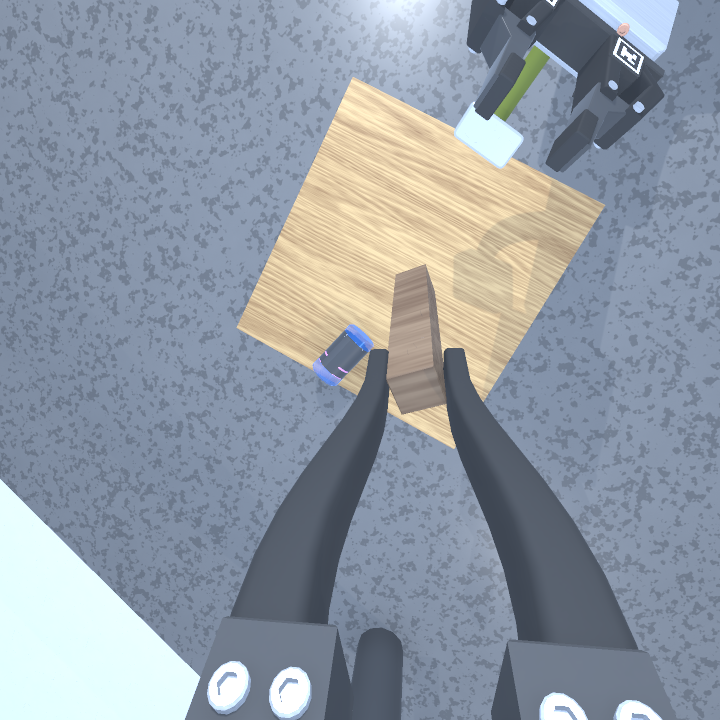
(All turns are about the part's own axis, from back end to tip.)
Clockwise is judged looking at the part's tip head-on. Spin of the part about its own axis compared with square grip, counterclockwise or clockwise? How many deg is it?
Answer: Clockwise, 18°
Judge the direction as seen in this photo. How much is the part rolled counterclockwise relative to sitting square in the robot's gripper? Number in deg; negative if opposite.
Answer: +18
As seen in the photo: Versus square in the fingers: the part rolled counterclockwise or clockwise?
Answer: Counterclockwise
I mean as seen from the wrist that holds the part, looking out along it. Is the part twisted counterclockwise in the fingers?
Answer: Yes
